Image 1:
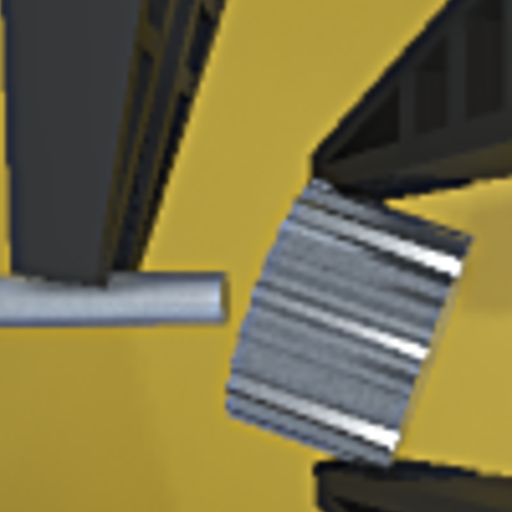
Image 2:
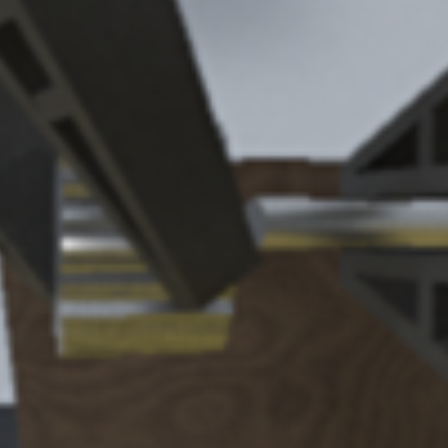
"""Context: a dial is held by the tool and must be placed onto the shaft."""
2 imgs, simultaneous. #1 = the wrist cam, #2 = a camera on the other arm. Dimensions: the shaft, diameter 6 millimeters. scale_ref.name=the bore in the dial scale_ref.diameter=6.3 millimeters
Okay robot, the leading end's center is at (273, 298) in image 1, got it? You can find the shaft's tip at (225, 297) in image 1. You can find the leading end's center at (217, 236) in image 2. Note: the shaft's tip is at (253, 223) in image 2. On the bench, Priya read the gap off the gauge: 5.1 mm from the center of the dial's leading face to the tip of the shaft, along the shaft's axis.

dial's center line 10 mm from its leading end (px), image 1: (358, 329)
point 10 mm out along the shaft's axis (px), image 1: (316, 296)
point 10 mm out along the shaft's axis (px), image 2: (181, 223)
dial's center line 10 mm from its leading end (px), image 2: (133, 236)
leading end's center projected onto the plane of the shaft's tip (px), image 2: (253, 236)
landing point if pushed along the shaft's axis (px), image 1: (228, 299)

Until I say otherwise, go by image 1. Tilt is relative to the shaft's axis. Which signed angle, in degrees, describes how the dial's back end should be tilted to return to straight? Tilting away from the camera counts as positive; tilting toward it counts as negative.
+2°

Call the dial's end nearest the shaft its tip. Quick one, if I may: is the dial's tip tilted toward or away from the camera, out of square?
Away

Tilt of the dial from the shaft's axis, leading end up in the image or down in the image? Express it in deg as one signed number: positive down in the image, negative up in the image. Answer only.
-21

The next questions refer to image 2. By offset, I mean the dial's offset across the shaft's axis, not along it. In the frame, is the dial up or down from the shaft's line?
It's down from the line in the frame.

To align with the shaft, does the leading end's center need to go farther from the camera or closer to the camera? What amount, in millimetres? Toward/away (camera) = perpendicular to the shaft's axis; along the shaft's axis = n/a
0 mm
